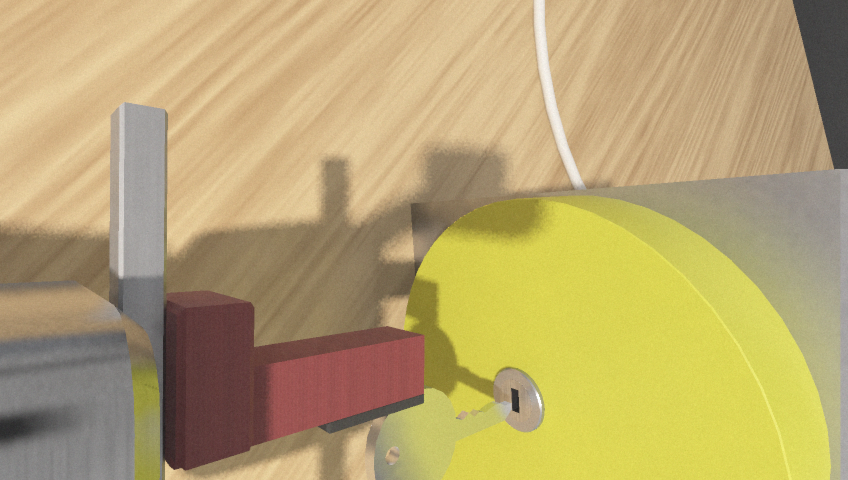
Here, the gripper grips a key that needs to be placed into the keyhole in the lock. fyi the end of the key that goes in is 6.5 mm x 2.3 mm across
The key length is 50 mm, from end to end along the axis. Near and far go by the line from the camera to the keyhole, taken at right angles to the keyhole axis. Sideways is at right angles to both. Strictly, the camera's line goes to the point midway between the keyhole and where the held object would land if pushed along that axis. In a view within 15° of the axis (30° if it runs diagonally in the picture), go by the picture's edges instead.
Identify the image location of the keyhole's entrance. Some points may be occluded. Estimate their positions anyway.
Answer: (515, 400)

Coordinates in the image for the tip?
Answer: (508, 405)

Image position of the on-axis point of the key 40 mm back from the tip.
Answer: (403, 447)

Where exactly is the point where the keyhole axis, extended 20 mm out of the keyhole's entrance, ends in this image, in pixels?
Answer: (465, 422)

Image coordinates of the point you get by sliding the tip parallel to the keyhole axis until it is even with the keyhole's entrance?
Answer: (517, 401)

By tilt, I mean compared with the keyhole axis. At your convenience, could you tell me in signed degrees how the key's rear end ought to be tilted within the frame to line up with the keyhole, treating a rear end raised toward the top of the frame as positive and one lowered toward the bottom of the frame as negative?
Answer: -2°

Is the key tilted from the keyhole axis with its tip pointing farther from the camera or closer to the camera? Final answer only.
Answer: Farther
